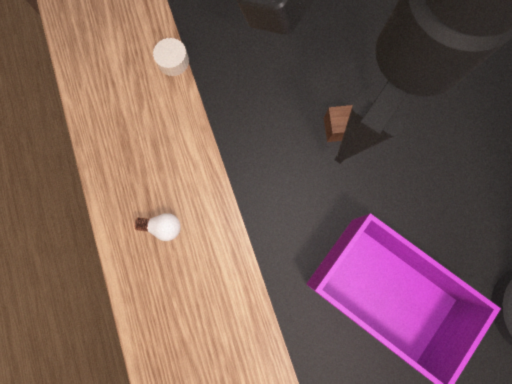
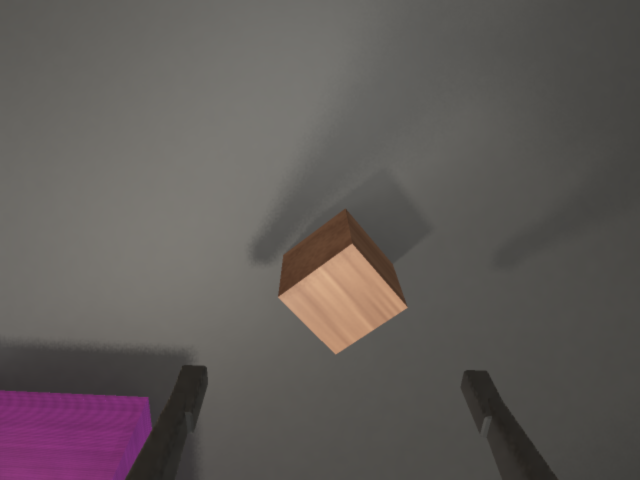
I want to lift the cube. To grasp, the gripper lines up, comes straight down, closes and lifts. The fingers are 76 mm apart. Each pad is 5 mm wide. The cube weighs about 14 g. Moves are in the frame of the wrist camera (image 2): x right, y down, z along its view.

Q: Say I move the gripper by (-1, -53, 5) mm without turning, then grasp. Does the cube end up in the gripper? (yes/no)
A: no

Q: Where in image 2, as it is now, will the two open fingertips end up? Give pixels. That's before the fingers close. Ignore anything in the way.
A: (210, 198) and (454, 205)

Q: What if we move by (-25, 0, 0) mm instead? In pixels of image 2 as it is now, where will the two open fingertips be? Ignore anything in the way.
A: (124, 374) and (379, 379)

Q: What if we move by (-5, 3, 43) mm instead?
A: (223, 348) and (415, 352)

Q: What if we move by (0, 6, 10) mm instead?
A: (215, 383) and (452, 387)

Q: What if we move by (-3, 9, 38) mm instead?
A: (226, 369) and (424, 373)

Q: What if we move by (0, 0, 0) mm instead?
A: (208, 374) and (461, 378)
